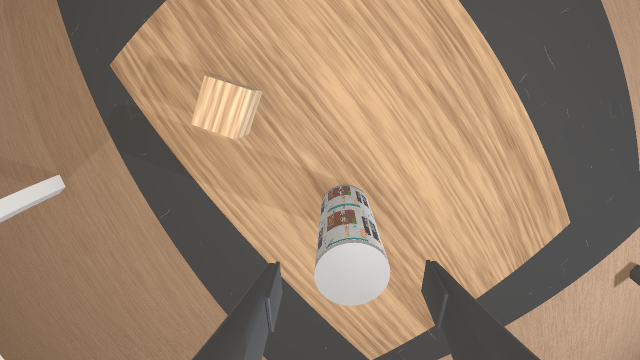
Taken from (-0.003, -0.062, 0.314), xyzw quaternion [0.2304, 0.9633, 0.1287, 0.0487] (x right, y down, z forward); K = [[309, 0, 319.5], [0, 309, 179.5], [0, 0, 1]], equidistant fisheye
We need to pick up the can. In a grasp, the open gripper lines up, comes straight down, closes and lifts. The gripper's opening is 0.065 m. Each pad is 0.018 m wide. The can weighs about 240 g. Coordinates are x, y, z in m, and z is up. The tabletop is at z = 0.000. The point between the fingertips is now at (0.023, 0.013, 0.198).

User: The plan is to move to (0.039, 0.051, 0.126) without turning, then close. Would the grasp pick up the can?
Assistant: Yes.

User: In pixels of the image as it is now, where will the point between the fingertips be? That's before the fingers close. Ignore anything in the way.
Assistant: (348, 270)

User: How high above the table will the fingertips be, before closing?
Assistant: 0.126 m
